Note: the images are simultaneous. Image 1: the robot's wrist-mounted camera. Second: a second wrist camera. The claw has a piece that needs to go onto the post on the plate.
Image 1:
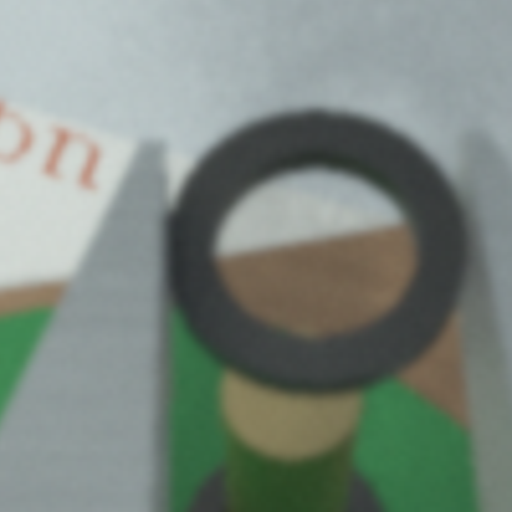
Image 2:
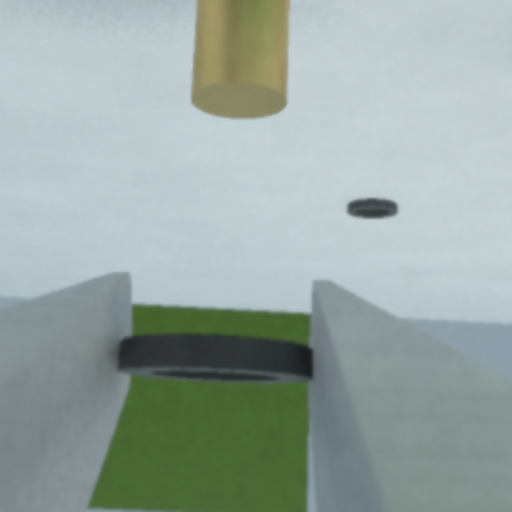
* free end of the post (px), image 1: (292, 392)
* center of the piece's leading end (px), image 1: (315, 260)
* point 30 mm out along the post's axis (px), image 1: (297, 279)
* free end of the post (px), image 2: (238, 101)
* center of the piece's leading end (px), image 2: (216, 344)
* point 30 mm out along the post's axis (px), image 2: (229, 312)
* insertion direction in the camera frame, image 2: [0.05, -0.96, 0.29]
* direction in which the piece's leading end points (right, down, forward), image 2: [0.04, -0.96, 0.28]
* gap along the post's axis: 34 mm
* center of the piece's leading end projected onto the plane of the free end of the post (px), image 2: (228, 101)
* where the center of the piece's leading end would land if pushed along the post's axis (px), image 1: (307, 392)
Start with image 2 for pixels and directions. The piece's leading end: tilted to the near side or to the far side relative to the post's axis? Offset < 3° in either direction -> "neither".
neither
